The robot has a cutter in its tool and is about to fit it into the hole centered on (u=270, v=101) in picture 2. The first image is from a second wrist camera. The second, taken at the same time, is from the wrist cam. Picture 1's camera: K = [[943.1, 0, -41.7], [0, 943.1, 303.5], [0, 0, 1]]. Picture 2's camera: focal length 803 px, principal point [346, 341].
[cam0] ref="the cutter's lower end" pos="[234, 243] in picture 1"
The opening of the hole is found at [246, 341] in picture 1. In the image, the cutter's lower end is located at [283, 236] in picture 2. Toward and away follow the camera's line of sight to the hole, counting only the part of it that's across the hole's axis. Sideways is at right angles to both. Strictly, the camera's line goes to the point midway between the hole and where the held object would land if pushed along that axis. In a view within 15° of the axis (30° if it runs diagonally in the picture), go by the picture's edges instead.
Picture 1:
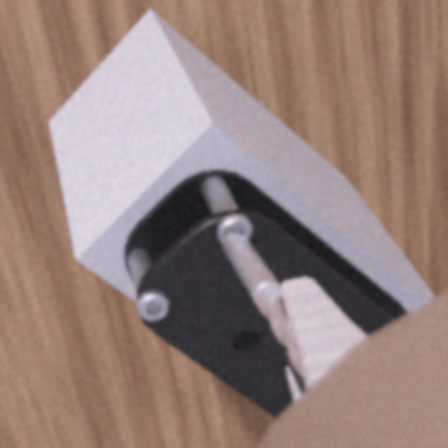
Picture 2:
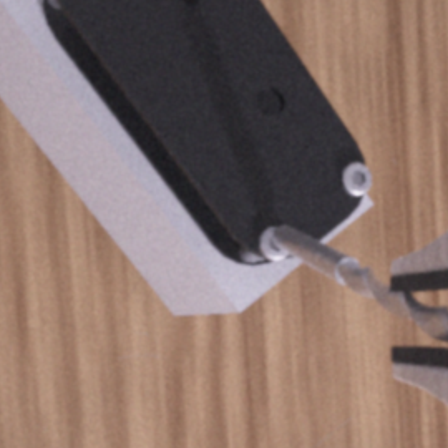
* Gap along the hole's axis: 3.7 mm
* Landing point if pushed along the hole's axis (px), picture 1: [230, 234]
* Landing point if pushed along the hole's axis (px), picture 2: [277, 238]
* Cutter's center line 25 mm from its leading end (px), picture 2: [332, 263]
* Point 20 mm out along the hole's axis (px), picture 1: [272, 402]
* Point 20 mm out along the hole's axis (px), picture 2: [304, 72]
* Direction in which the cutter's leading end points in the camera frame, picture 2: [-0.41, -0.30, 0.86]
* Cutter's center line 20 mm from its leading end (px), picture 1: [255, 274]
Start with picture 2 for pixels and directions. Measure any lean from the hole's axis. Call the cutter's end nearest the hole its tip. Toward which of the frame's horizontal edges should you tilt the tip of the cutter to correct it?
Toward the bottom edge
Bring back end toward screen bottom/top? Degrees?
Toward screen top, 15°
